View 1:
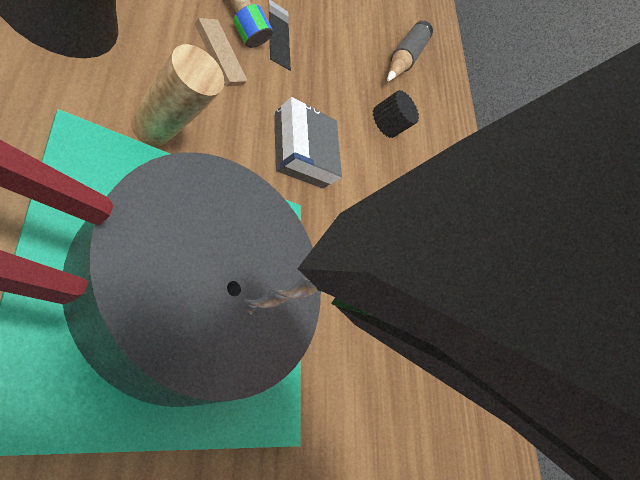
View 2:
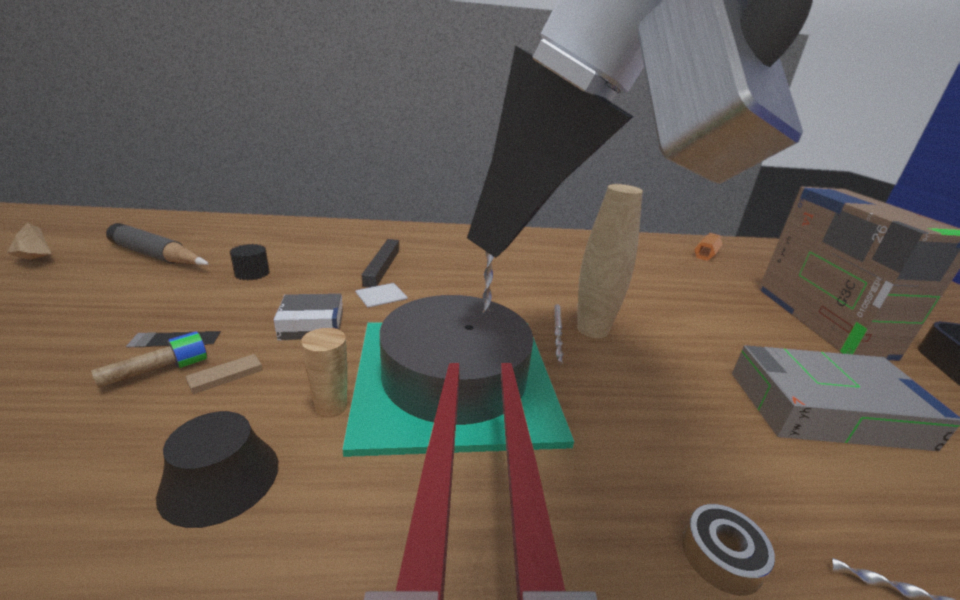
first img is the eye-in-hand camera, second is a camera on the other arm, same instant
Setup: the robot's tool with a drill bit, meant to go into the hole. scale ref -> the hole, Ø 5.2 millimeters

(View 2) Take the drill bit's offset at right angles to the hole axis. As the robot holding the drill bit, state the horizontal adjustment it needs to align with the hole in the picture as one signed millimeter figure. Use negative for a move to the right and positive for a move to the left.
+8 mm
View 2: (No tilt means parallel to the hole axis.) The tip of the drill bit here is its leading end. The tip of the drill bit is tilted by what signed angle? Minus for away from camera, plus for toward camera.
+5°
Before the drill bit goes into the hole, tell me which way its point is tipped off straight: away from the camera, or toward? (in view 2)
Toward
